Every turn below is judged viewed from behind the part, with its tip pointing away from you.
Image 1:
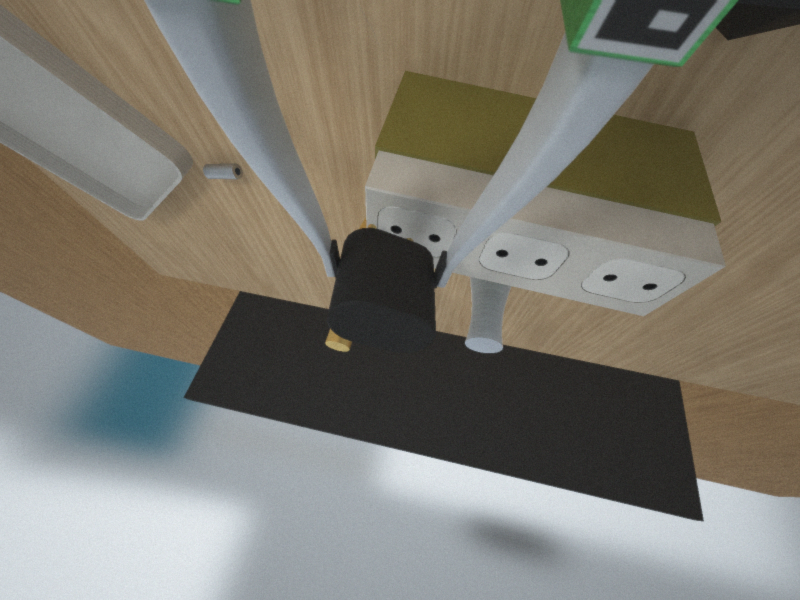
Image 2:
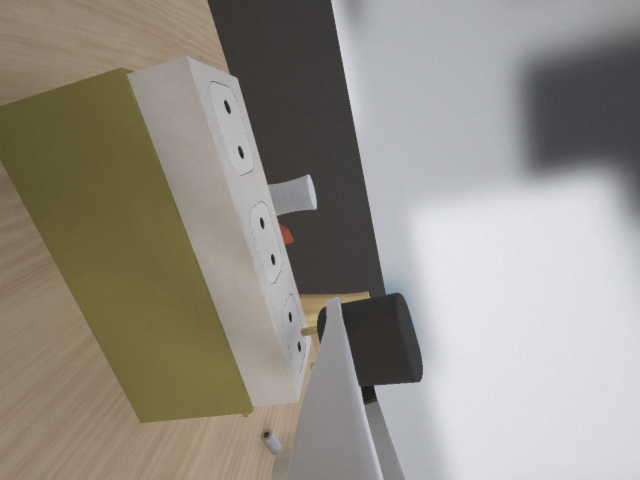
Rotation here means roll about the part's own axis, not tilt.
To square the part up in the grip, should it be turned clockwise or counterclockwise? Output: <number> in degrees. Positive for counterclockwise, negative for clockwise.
18
